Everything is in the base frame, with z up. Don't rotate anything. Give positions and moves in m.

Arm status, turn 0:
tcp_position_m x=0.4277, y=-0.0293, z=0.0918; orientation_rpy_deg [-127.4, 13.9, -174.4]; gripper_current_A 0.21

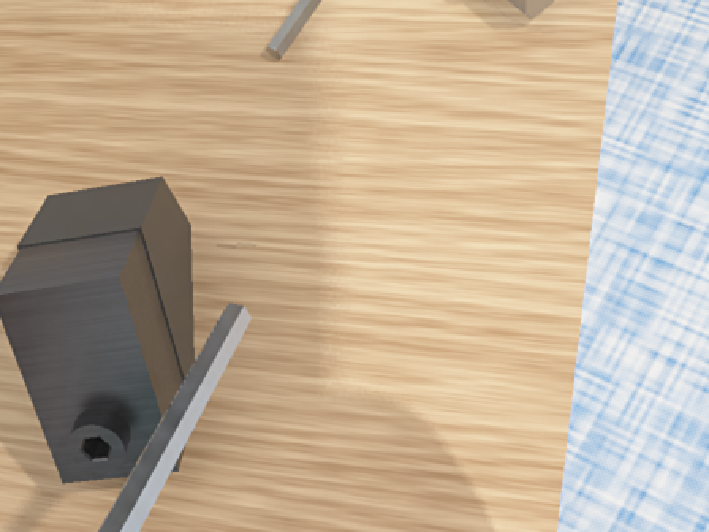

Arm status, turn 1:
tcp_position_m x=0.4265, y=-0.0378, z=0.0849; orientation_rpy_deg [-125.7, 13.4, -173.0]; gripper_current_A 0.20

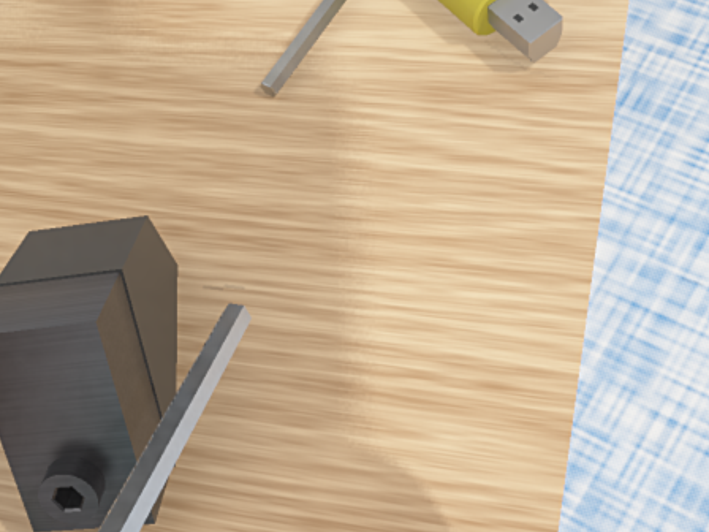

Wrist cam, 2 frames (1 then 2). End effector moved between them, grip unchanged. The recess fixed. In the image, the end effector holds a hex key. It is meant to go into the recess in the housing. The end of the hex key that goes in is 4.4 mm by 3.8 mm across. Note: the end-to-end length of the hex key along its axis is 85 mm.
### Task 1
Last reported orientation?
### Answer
[-125.7, 13.4, -173.0]
